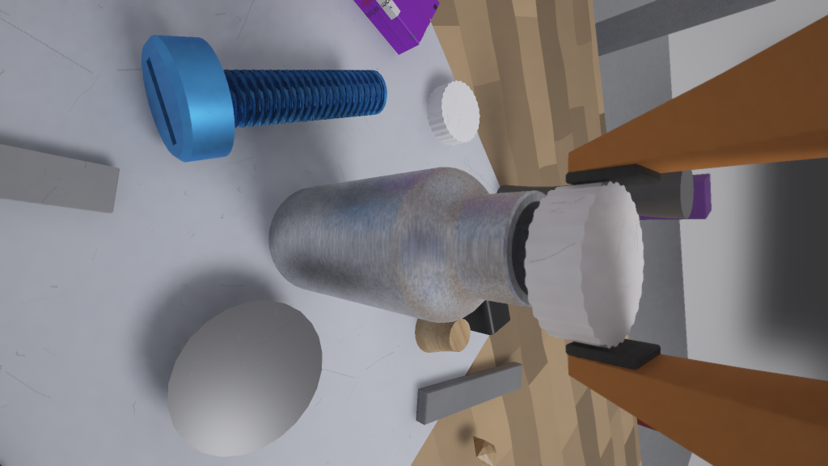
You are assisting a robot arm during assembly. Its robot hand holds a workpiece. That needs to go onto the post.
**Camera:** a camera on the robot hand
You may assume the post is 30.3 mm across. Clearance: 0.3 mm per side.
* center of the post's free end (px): [538, 249]
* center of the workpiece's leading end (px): [564, 261]
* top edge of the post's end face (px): [540, 193]
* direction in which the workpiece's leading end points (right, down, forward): [-0.67, 0.00, 0.75]
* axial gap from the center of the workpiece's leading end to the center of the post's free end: 7 mm
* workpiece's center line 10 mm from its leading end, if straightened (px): [608, 264]

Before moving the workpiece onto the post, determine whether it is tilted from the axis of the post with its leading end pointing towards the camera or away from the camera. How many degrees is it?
away, 1°

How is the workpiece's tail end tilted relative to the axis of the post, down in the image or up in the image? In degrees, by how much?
up, 1°

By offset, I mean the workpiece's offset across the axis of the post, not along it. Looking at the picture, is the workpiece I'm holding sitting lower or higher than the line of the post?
lower
